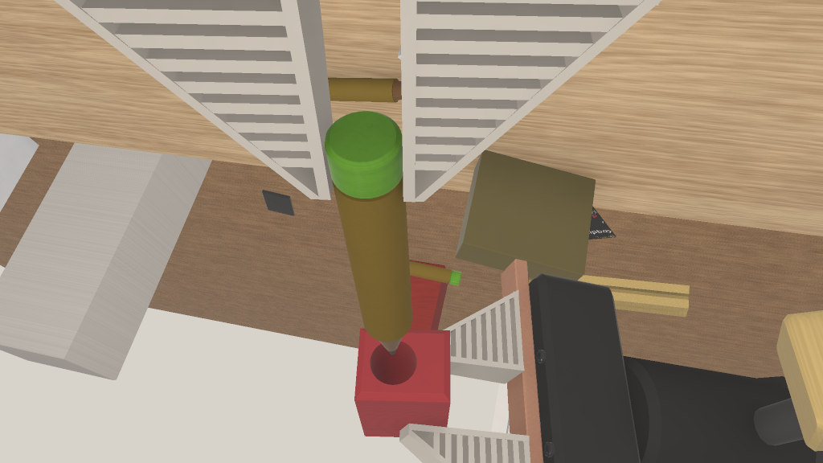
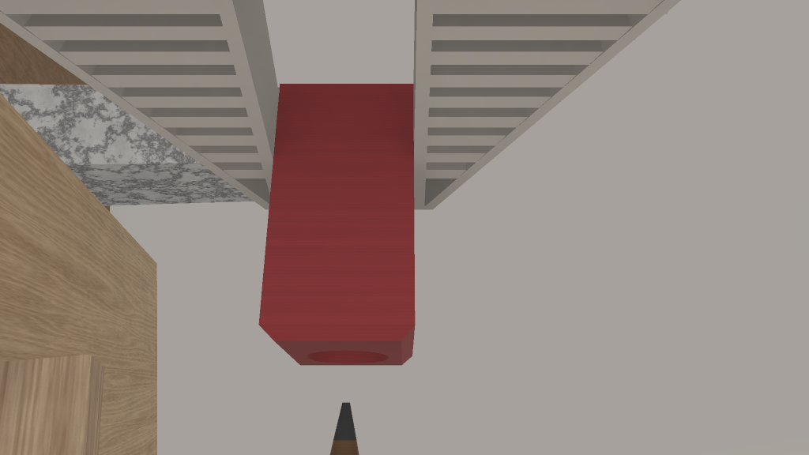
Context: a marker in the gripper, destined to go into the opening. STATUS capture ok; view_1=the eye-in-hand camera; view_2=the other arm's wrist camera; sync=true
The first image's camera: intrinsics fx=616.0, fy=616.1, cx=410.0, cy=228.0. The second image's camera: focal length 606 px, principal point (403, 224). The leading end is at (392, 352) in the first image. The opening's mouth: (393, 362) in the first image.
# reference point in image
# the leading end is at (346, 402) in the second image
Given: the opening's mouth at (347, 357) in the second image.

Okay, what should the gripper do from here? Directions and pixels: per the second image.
It's lined up and straight, so guide it straight in.
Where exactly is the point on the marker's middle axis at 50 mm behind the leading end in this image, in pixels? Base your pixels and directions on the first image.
(381, 274)
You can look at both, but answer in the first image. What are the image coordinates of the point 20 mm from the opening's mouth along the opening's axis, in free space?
(391, 337)
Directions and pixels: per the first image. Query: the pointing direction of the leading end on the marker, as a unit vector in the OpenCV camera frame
[0.03, 0.54, 0.84]
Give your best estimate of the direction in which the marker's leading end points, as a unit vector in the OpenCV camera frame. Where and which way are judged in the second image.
[0.00, -0.94, 0.35]
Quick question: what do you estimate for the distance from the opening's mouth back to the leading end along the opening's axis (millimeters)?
7.8 mm
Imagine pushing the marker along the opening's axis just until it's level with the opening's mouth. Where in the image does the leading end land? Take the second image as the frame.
(347, 357)
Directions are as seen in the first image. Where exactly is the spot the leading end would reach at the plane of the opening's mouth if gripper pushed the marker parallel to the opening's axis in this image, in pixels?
(393, 362)
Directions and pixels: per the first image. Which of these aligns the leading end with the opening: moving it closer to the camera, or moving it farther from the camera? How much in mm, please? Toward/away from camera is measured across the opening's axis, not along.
0.0 mm
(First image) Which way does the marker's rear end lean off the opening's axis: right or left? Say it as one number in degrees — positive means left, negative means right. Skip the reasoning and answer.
0.9
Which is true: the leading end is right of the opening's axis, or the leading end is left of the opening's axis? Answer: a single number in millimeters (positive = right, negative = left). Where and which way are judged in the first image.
0.0
